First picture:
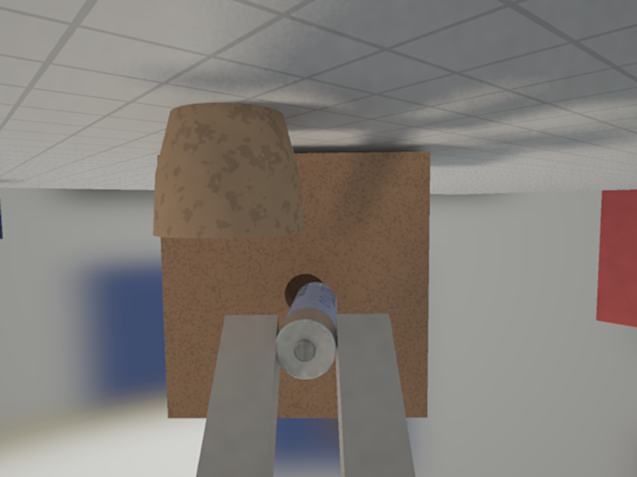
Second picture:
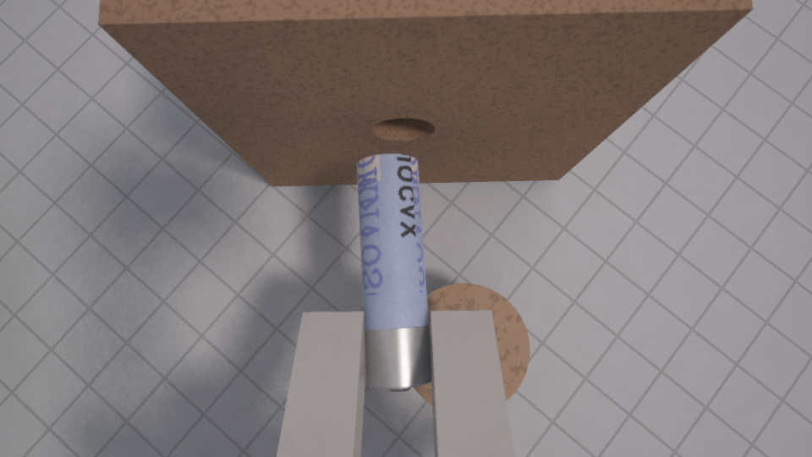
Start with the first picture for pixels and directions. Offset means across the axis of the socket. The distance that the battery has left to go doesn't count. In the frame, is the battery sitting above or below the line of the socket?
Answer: Below

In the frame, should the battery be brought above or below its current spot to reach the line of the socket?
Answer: Above

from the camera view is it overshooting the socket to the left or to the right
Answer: to the right

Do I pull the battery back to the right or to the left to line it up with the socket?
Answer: left

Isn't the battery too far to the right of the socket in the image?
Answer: Yes

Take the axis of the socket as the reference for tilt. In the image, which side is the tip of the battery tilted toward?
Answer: Right
